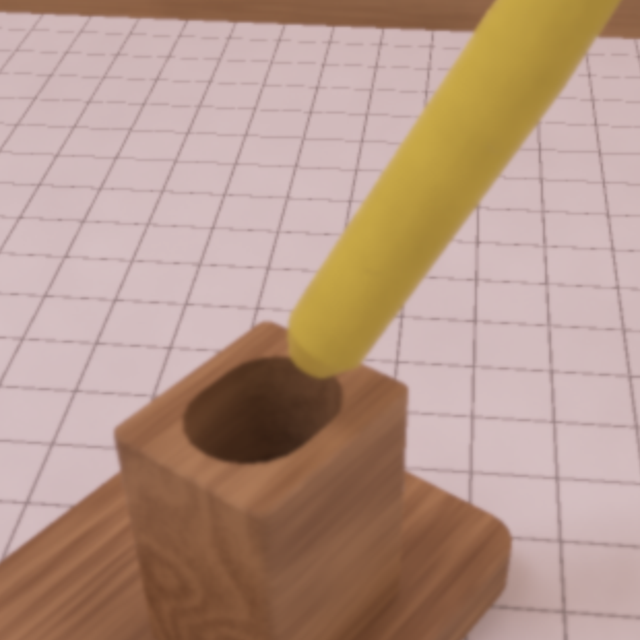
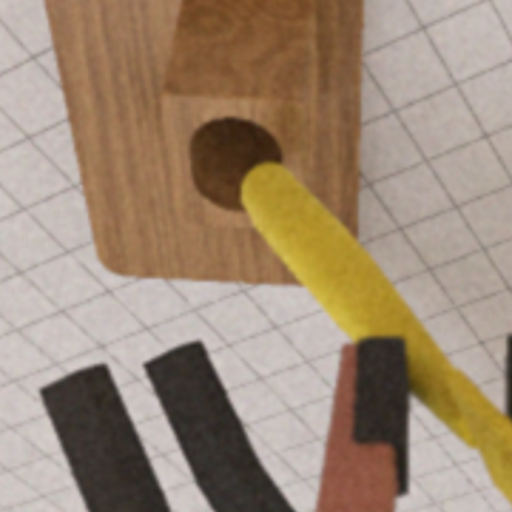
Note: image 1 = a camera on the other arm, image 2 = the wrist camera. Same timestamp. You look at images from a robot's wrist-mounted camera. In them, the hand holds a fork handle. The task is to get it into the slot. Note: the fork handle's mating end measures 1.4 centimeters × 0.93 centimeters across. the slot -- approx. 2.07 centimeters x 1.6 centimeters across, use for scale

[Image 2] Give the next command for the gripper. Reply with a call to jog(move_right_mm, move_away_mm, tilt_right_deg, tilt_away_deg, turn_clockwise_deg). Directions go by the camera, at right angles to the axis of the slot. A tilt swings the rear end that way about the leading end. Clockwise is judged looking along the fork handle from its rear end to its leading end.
jog(-5.6, 3.2, -20, 23, 21)

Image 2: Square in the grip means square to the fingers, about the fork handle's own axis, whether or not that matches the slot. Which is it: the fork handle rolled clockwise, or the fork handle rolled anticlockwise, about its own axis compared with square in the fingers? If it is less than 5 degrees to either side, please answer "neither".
Anticlockwise
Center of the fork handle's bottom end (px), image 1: (314, 352)
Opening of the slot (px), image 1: (264, 407)
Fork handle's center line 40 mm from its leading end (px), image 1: (527, 46)
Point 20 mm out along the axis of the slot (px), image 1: (254, 263)
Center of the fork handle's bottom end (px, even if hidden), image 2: (267, 194)
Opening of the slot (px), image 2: (237, 166)
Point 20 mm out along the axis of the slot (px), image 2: (225, 244)
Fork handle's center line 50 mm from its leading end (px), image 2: (382, 322)
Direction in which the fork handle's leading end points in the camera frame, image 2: [-0.45, -0.52, 0.73]
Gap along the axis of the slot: 10 mm
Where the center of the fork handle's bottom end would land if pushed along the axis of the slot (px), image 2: (271, 158)
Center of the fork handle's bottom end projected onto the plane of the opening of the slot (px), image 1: (316, 417)
